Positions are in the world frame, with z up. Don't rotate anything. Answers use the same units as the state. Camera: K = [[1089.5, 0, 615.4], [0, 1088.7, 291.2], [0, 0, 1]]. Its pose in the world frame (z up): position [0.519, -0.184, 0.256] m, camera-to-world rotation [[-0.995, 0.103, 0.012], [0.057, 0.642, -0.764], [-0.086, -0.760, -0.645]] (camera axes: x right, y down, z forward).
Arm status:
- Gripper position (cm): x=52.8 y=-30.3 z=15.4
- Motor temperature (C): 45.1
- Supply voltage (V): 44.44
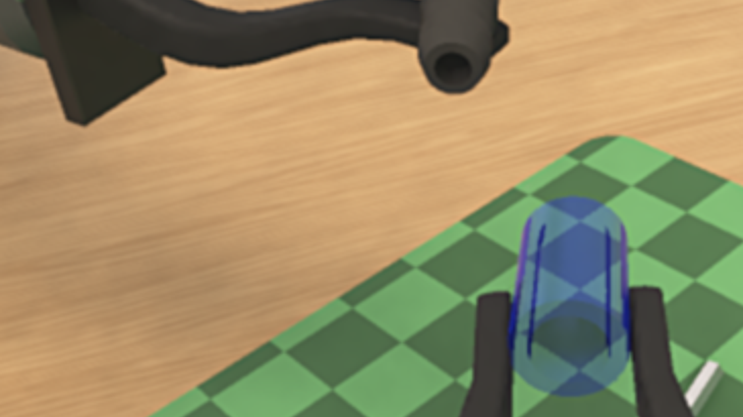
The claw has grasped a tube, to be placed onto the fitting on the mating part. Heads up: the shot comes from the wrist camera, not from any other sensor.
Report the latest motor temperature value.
45.1 C

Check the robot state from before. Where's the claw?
x=52.8 y=-30.3 z=15.4

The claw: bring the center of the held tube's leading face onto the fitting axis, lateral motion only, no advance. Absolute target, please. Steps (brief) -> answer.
Now at x=52.8 y=-30.3 z=15.4
Move by x=1.4 y=0.0 z=2.7
x: 52.8 + 1.4 = 54.2
y: -30.3 + 0.0 = -30.3
z: 15.4 + 2.7 = 18.1
Answer: x=54.2 y=-30.3 z=18.1
